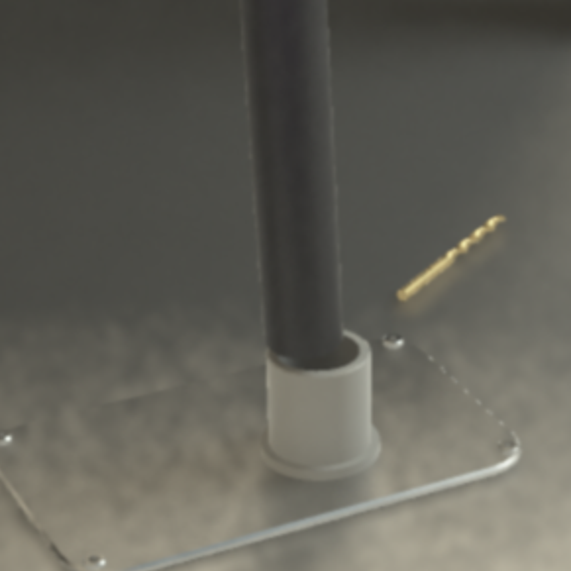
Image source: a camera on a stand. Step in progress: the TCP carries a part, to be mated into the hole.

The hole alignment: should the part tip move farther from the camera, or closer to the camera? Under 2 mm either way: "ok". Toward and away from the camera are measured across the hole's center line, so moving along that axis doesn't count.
ok
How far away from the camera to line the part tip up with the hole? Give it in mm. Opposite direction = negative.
1.2
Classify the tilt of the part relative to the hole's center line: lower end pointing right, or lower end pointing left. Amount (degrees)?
2 deg right
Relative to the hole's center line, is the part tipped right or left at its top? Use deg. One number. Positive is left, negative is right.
2
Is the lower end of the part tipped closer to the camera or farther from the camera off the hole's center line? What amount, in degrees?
5 deg farther
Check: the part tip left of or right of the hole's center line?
Left
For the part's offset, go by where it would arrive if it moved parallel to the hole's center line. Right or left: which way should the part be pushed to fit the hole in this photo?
It should be pushed to the right.
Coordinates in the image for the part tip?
(303, 336)
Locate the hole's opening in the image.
(318, 350)
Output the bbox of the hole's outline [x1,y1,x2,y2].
[276, 331, 360, 371]
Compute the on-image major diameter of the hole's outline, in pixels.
84
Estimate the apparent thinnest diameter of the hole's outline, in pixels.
40
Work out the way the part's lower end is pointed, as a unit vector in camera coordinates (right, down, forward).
[0.00, 0.82, 0.57]
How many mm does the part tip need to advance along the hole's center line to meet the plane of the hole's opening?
4.5 mm
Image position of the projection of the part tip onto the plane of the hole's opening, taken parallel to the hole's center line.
(304, 353)
